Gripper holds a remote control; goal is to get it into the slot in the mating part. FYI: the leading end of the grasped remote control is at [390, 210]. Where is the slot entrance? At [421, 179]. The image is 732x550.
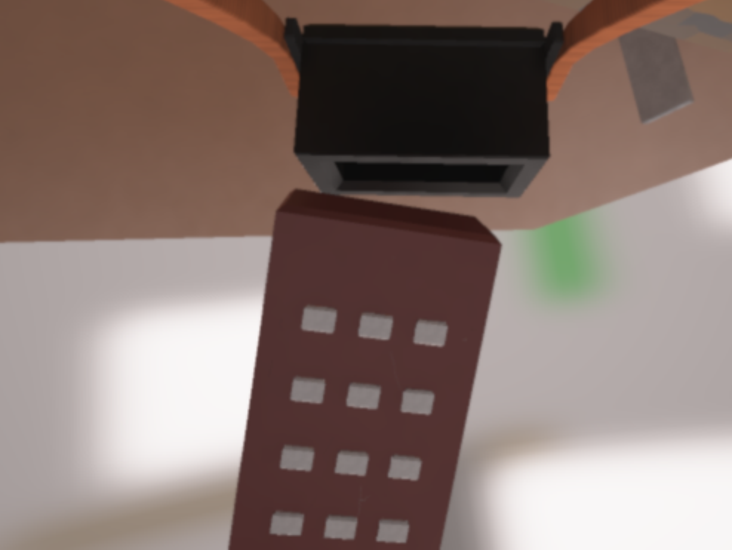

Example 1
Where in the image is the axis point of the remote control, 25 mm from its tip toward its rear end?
[366, 347]

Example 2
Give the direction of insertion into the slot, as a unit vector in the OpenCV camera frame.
[0.02, -0.97, 0.25]

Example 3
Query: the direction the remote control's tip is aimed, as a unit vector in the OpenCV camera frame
[0.17, -0.97, -0.14]

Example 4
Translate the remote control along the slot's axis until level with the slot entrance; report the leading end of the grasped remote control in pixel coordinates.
[392, 141]

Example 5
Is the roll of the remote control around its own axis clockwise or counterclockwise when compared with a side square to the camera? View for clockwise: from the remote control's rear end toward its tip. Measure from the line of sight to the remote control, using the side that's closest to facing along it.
Clockwise

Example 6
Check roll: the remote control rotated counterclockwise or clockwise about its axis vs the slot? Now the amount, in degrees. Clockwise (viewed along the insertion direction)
8.7 deg clockwise

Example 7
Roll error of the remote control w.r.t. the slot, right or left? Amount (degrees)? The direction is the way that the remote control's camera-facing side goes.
8.7 deg right

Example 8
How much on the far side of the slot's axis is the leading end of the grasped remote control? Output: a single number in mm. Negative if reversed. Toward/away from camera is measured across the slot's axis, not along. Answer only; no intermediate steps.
-23.4

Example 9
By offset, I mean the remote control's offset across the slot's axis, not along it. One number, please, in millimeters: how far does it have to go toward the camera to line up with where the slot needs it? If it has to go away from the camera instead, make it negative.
-23.4 mm

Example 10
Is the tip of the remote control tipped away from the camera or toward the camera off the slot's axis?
Toward

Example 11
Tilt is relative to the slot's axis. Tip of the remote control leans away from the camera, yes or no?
No

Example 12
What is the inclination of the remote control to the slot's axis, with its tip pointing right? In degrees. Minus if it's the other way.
+8.5

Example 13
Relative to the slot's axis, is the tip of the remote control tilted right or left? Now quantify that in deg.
8.5 deg right
